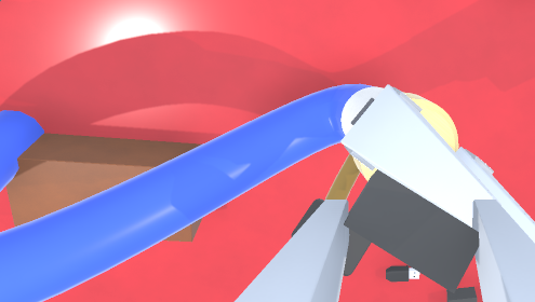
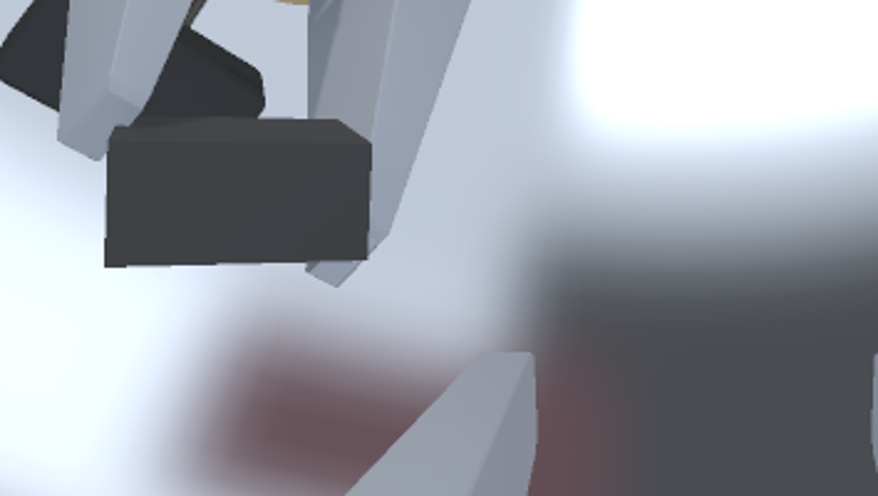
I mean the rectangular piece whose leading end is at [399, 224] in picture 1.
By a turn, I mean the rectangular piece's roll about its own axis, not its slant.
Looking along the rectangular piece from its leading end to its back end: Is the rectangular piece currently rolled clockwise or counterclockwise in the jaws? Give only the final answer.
Counterclockwise

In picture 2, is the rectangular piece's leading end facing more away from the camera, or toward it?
Toward
